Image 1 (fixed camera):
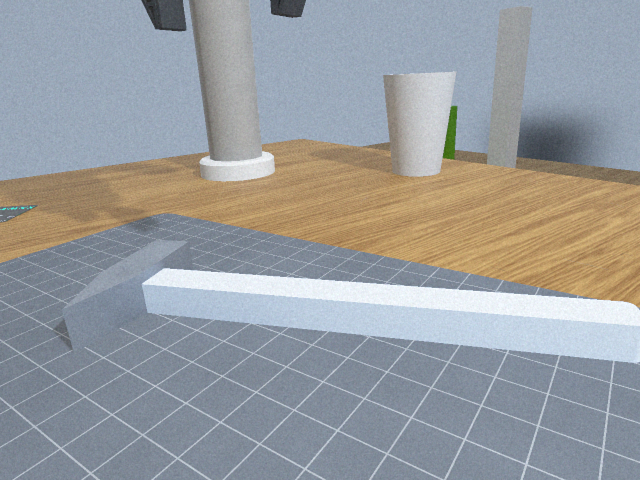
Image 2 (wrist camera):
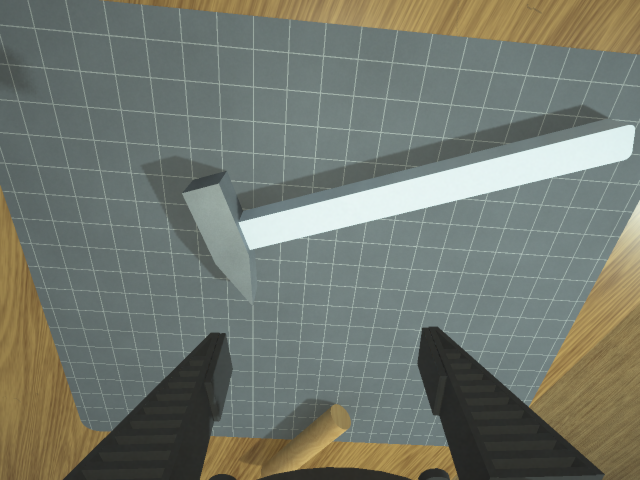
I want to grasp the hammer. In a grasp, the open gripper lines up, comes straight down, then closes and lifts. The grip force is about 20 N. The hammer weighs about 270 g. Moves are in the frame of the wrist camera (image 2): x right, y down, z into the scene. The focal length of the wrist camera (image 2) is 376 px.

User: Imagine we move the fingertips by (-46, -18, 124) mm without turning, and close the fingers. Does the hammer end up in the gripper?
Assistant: Yes
